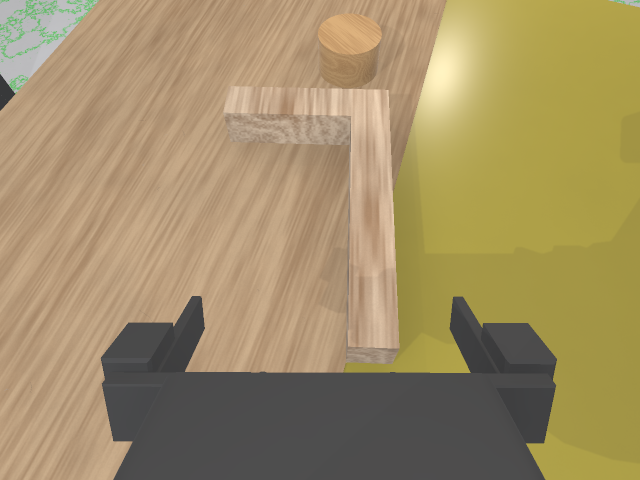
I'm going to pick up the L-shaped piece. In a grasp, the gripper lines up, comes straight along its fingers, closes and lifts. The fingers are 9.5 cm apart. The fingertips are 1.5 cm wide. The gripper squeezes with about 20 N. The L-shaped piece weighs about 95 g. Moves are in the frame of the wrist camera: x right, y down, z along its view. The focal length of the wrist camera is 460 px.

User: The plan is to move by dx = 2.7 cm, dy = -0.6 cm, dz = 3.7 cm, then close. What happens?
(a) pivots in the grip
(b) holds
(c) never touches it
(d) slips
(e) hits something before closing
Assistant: c
